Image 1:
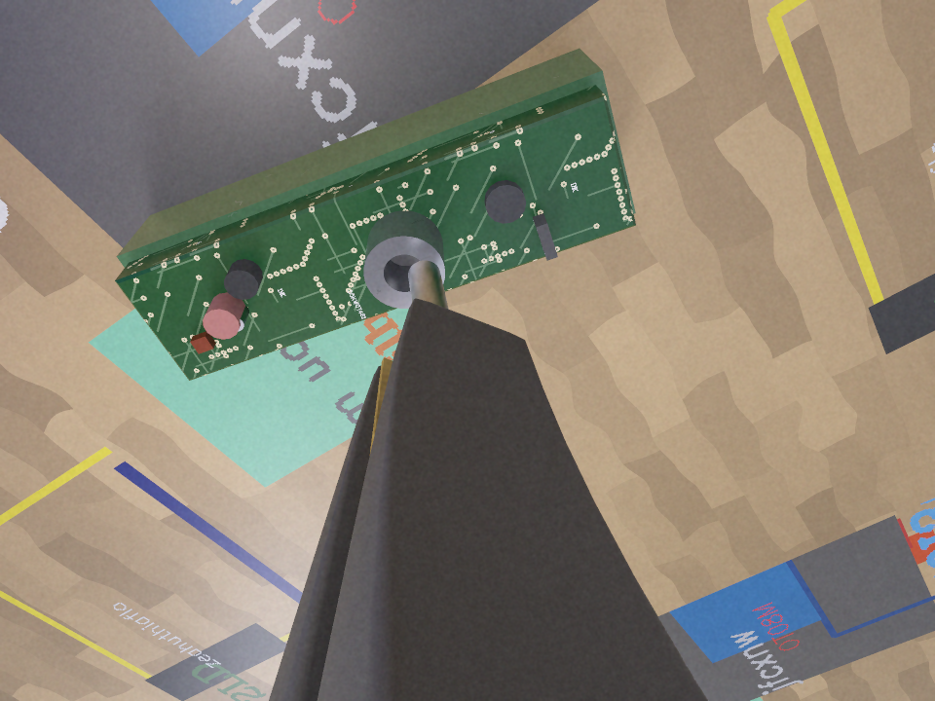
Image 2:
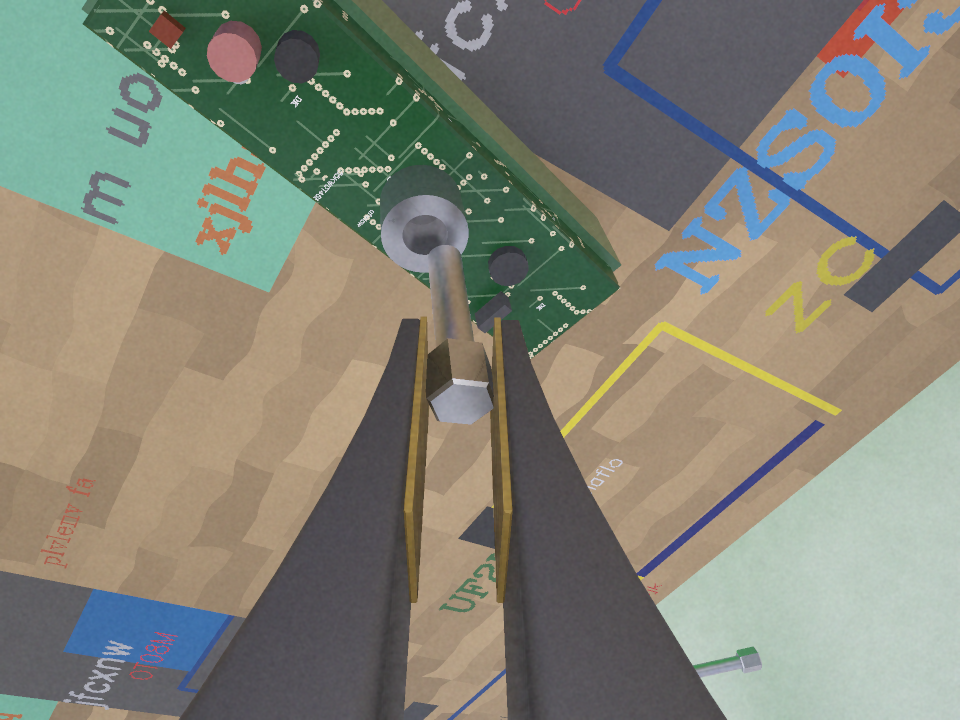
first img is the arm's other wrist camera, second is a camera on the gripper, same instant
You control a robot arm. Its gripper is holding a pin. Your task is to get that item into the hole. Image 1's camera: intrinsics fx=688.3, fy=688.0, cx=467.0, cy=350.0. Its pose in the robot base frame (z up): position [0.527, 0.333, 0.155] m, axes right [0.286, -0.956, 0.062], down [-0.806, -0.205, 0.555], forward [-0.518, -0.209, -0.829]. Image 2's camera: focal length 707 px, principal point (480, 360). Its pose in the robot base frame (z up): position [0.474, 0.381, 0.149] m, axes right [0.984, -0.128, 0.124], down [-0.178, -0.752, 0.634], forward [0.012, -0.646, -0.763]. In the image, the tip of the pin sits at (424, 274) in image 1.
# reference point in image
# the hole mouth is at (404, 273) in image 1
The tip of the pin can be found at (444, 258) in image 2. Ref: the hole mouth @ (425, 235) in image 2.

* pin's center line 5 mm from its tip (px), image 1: (427, 289)
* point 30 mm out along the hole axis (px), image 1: (401, 368)
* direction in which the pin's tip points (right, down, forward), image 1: [-0.15, -0.59, 0.79]
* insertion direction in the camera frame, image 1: [-0.06, -0.56, 0.83]
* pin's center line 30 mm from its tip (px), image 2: (460, 390)
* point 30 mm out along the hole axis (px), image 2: (439, 344)
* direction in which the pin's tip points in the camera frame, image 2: [-0.11, -0.71, 0.70]
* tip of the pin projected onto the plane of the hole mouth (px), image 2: (442, 247)
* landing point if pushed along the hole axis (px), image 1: (424, 265)

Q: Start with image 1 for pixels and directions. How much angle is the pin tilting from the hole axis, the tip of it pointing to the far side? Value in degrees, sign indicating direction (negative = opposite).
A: -3

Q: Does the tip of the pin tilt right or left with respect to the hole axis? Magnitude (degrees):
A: left, 5°

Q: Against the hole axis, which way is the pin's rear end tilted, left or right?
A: right

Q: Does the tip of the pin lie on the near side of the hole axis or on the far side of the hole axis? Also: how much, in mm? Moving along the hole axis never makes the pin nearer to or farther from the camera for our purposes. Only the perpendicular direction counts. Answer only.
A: near side, 1.7 mm

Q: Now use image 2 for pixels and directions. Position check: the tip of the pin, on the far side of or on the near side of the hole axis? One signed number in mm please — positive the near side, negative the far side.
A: -2.9

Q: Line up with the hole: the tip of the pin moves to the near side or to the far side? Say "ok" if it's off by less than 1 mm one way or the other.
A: near side
